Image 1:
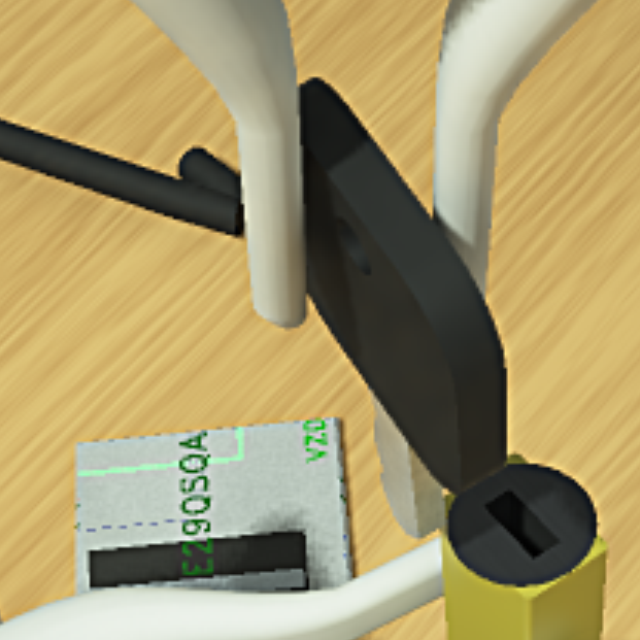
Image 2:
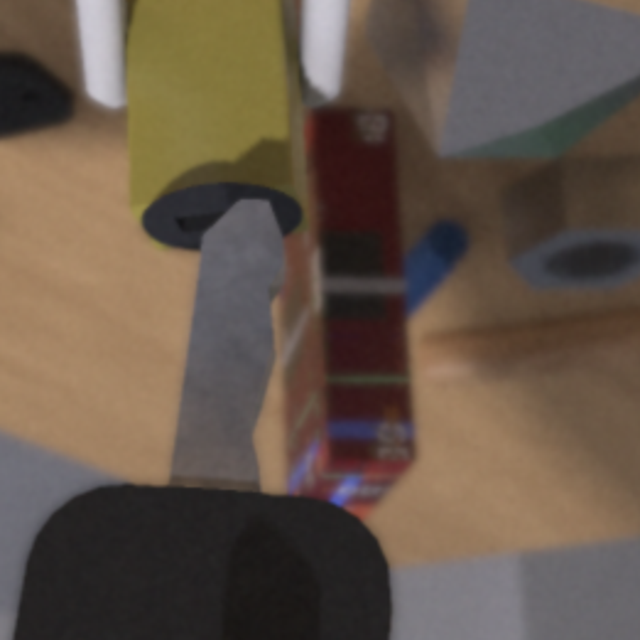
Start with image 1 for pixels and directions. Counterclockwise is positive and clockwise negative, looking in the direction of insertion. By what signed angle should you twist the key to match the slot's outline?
+5°
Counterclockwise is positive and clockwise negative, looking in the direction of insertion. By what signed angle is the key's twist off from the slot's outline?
-5°
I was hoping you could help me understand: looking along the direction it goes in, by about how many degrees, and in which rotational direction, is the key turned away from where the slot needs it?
5° clockwise
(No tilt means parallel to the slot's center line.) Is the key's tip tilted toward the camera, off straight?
No.
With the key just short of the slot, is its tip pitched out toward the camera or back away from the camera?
Back away from the camera
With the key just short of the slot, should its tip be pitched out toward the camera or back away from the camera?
Out toward the camera
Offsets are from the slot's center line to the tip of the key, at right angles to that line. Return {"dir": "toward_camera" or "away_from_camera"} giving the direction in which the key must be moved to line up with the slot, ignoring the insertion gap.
{"dir": "away_from_camera"}
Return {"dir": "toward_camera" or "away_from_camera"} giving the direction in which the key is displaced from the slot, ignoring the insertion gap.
{"dir": "toward_camera"}
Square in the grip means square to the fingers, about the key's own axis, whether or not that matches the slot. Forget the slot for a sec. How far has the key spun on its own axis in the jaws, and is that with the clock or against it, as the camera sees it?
31 degrees against the clock
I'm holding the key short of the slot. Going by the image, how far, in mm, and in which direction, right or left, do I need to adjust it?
8.9 mm, right
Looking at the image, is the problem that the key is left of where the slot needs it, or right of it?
It's left of it.
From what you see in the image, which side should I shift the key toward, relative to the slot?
The right
